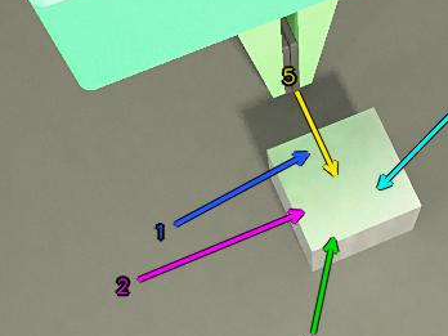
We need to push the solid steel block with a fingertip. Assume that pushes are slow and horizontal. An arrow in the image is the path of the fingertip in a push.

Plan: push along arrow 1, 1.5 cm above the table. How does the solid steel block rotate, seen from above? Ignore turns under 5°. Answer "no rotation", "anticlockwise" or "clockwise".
clockwise

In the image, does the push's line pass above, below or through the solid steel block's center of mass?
Above it

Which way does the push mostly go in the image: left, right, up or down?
right

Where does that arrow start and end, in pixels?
From (176, 224) to (306, 154)
